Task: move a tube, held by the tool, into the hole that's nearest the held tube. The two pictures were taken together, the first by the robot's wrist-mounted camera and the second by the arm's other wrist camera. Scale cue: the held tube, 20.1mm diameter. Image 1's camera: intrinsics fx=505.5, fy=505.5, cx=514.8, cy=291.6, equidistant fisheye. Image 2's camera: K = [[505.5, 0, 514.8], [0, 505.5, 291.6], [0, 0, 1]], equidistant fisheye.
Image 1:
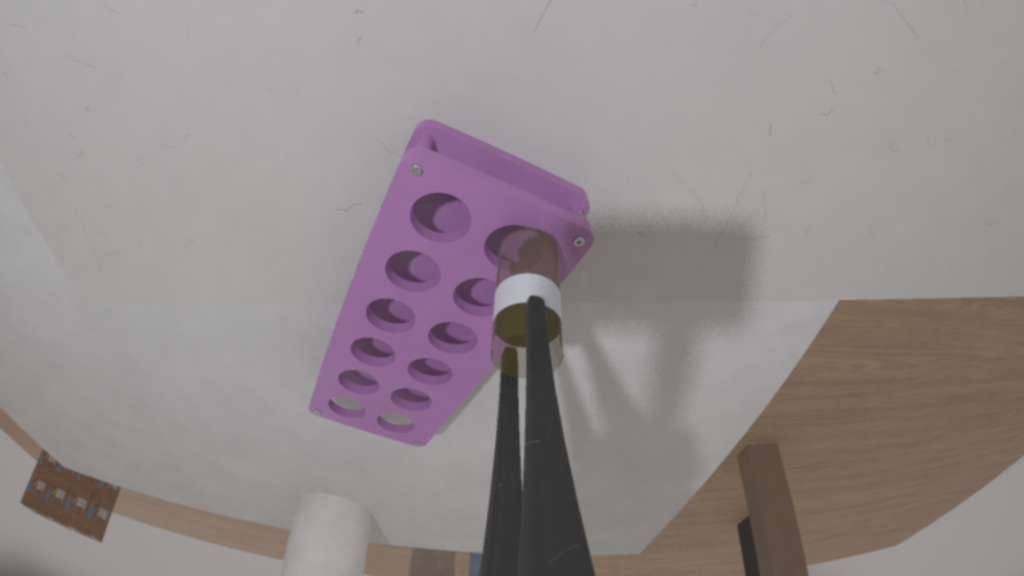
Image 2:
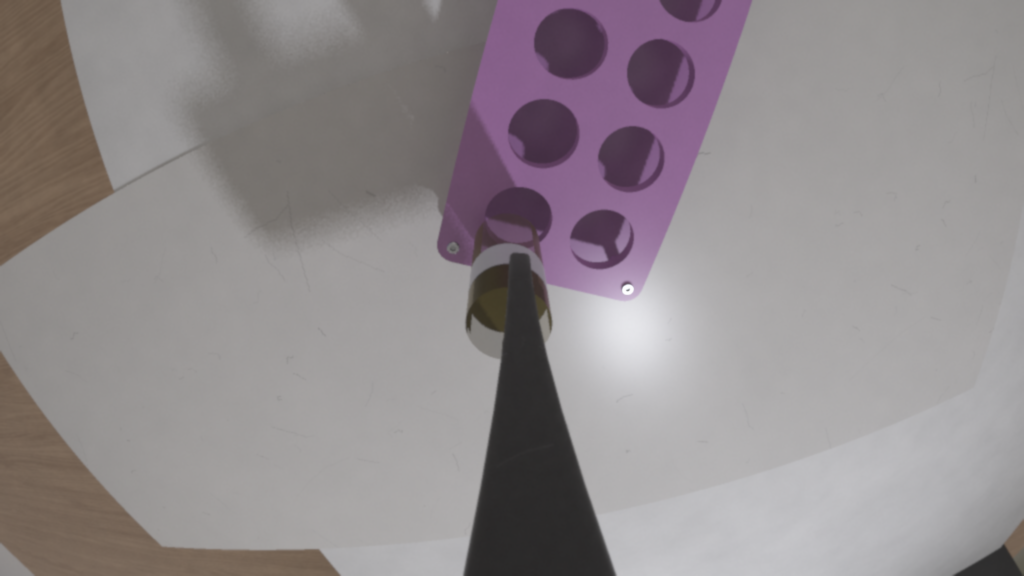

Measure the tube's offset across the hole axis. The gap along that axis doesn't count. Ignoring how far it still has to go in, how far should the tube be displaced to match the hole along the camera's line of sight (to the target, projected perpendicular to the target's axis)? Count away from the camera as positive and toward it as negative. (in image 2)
-5.4 mm
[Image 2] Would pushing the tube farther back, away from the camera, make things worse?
Yes
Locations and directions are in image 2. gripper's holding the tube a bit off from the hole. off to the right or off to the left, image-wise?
to the left
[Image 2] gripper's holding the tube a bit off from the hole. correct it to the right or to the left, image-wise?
to the right
